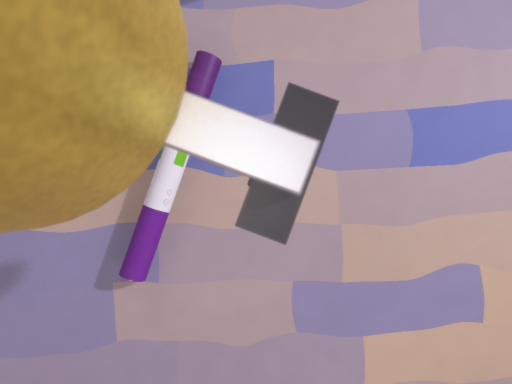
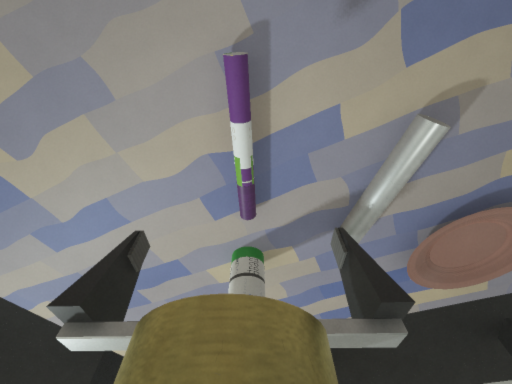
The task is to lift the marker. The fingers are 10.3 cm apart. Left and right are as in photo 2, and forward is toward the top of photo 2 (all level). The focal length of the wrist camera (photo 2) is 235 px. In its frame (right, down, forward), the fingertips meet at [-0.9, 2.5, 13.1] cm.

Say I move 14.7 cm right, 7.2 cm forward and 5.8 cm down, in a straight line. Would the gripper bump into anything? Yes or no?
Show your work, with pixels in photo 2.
Path of the gripper's tip: [239, 236] to [493, 74]
Height above the table: 9.3 cm to 3.5 cm
Nothing is in the way.
Answer: No
